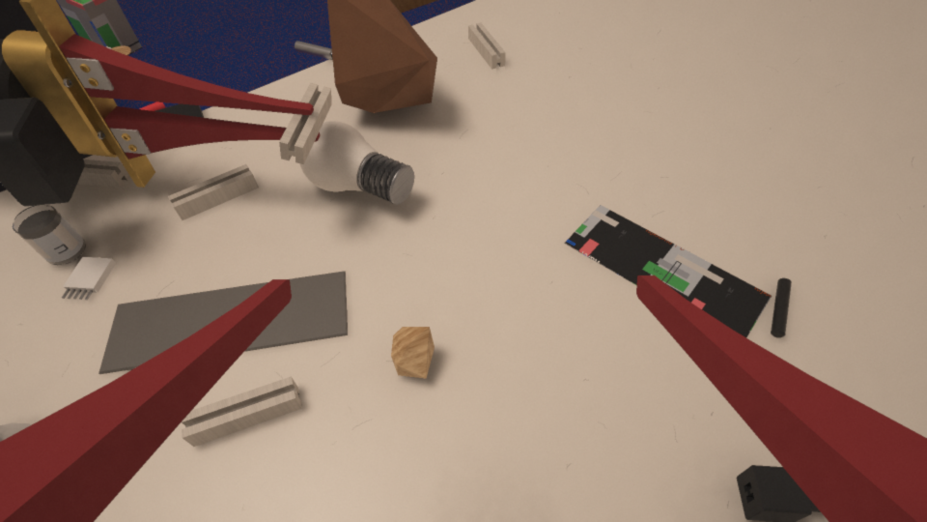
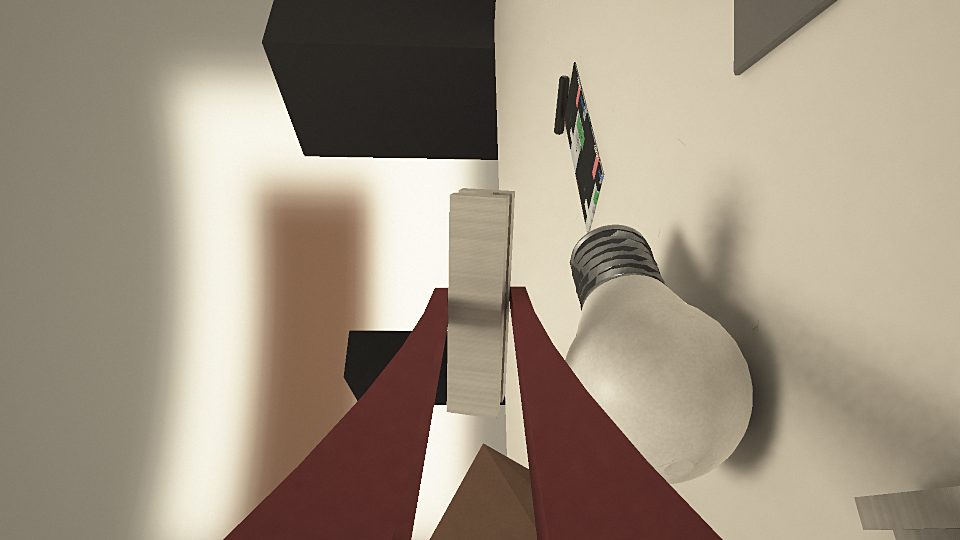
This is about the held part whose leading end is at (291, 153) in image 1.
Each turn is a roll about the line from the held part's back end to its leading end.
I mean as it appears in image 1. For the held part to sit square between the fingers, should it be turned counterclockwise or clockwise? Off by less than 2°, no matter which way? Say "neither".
counterclockwise
